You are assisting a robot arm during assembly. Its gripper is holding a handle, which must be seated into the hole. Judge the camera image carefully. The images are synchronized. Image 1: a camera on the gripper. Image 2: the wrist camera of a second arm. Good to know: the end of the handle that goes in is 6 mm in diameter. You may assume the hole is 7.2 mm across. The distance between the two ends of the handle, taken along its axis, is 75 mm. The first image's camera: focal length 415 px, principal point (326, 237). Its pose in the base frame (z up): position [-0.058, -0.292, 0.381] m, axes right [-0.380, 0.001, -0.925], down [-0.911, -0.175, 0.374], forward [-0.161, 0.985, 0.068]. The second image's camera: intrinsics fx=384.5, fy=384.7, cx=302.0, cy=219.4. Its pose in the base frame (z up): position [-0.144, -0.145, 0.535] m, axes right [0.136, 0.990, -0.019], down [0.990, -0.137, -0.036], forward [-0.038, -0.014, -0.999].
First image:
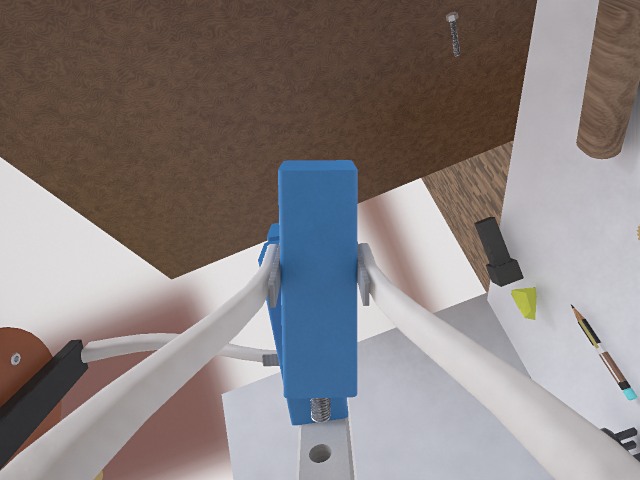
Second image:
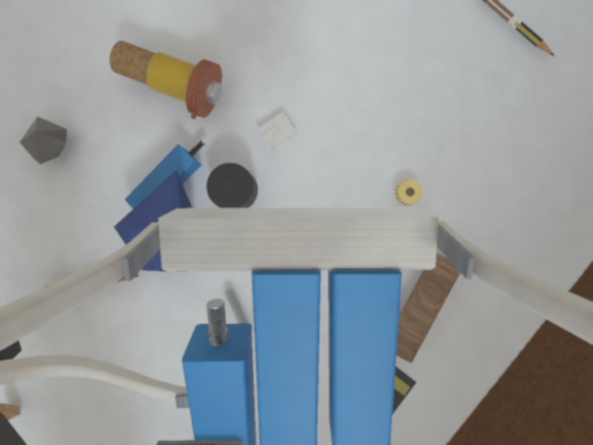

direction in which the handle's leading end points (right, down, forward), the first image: [0.01, 0.95, 0.30]

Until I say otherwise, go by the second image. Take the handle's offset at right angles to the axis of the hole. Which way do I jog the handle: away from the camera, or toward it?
toward

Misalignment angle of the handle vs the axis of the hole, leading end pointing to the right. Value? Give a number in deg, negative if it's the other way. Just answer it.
-2

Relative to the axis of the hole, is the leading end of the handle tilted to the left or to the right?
left
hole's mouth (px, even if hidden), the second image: (211, 264)
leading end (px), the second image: (215, 303)
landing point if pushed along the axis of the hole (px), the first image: (327, 452)
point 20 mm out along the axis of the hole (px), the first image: (309, 400)
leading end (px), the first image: (320, 416)
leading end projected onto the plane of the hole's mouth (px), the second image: (213, 262)
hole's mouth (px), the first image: (320, 453)
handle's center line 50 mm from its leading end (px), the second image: (226, 421)
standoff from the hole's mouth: 14 mm

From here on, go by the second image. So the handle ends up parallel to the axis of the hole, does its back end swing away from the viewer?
no

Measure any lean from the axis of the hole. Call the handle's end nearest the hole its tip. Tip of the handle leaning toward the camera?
Yes
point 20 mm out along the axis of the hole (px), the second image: (214, 324)
